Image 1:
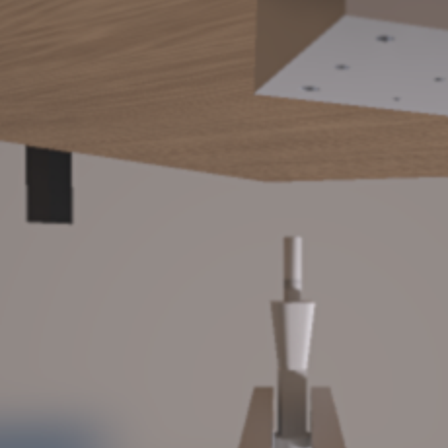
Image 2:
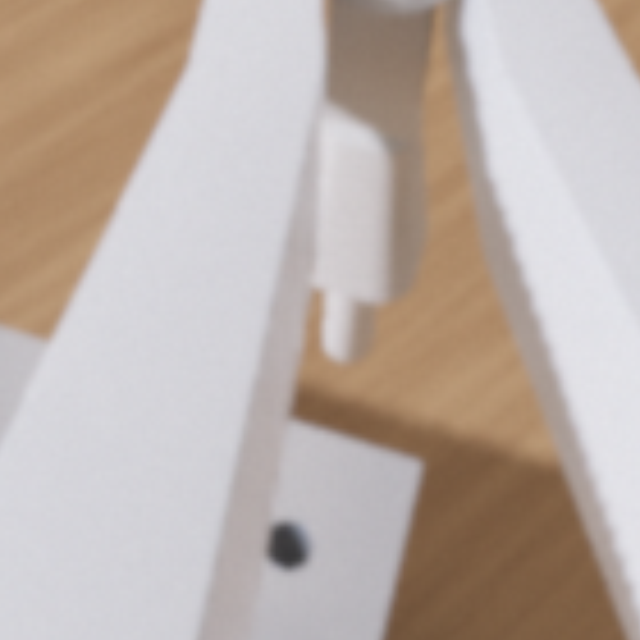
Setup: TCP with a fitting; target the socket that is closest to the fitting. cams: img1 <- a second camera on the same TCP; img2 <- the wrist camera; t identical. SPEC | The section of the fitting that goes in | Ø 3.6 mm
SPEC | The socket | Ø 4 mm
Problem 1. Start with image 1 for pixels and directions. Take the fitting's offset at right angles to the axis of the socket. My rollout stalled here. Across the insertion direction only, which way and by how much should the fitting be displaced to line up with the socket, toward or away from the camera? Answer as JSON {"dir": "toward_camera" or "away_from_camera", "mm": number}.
{"dir": "toward_camera", "mm": 2.4}
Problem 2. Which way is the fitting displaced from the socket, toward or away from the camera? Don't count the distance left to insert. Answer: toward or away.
away
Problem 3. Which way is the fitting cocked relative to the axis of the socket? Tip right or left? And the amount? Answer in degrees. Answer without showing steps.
3° left
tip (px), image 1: (292, 236)
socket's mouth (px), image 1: (309, 88)
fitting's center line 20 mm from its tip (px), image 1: (292, 331)
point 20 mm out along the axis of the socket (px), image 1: (304, 192)
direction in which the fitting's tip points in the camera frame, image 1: [0.00, -0.98, -0.19]
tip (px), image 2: (348, 341)
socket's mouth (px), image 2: (288, 545)
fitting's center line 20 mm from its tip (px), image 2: (364, 183)
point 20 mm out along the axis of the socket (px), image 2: (309, 430)
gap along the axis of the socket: 28.9 mm
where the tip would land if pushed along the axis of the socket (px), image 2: (313, 516)
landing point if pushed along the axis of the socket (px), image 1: (298, 91)
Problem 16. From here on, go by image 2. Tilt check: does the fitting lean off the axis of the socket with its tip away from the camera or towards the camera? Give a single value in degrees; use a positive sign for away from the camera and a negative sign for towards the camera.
1
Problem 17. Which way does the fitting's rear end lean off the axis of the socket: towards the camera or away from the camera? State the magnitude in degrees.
1° towards
